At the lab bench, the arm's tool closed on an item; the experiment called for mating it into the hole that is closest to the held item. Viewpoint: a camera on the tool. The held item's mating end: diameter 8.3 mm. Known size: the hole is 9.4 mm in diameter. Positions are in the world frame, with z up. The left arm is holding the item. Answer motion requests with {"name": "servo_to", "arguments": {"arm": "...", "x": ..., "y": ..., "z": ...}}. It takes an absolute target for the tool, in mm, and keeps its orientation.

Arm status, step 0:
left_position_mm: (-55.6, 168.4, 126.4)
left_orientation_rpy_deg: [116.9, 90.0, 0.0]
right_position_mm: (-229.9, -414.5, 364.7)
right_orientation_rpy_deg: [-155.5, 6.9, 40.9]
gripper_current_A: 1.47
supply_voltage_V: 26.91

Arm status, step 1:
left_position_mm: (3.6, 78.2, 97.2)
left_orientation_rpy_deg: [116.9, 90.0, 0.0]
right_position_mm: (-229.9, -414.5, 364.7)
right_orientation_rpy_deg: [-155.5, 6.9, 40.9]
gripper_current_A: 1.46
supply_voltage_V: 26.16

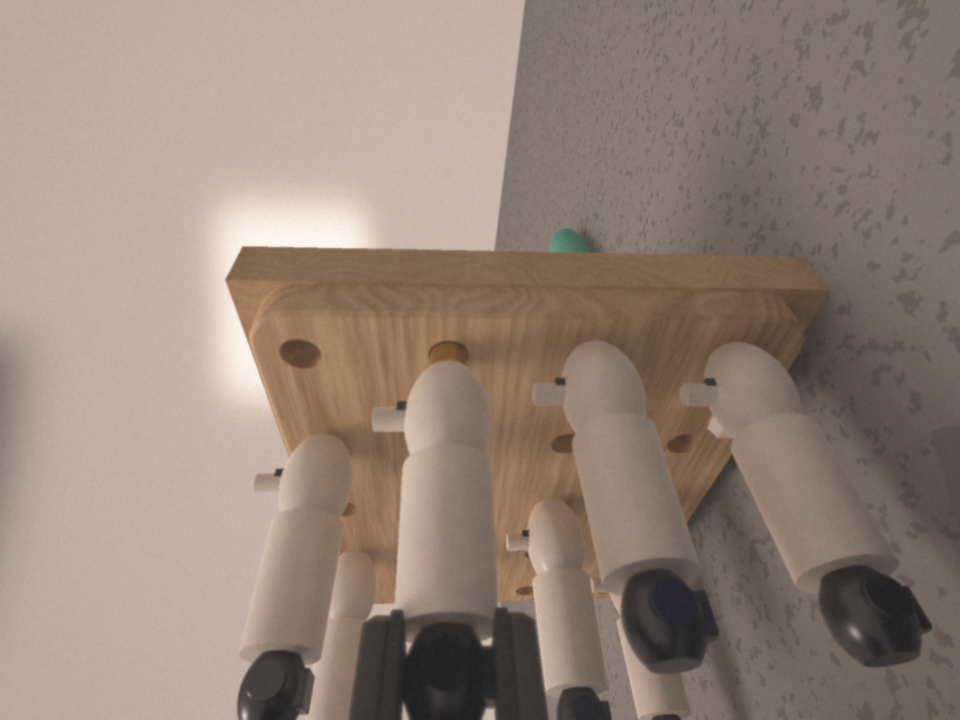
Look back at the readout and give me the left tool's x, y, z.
(3.6, 78.2, 97.2)
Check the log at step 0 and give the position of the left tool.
(-55.6, 168.4, 126.4)
